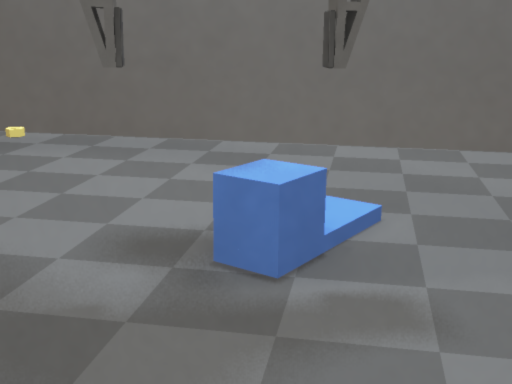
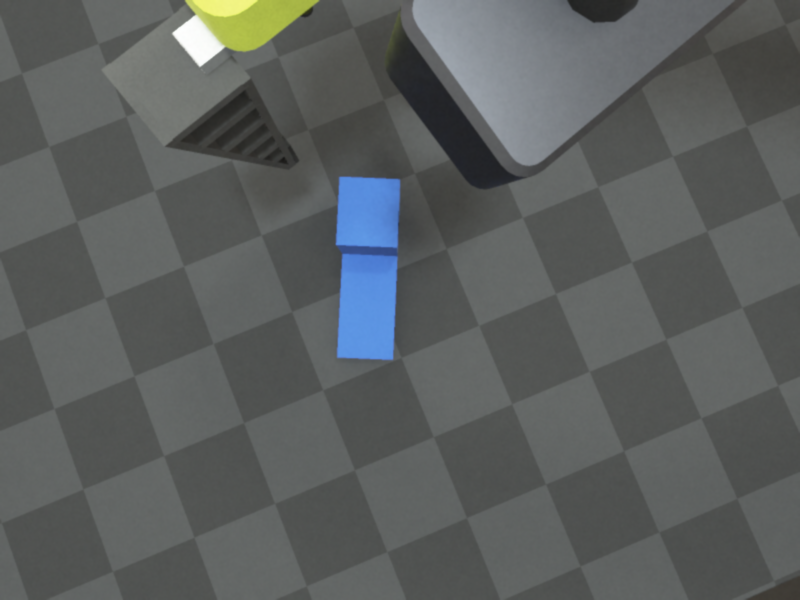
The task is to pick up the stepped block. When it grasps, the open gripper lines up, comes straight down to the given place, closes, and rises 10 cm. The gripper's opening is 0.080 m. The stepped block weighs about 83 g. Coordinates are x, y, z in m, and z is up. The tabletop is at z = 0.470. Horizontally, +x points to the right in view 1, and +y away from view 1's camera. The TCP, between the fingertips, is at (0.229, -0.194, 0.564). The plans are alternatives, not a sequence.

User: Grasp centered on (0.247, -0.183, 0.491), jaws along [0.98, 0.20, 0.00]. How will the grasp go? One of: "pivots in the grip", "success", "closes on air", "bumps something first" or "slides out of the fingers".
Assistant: slides out of the fingers

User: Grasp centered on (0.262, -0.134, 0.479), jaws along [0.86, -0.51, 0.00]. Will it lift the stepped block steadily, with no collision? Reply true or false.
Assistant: true

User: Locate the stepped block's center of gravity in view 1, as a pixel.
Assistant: (286, 216)

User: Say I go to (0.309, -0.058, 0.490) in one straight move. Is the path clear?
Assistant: Yes.

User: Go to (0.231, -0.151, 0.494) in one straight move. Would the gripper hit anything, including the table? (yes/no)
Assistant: yes

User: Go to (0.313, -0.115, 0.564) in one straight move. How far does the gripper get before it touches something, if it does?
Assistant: All the way
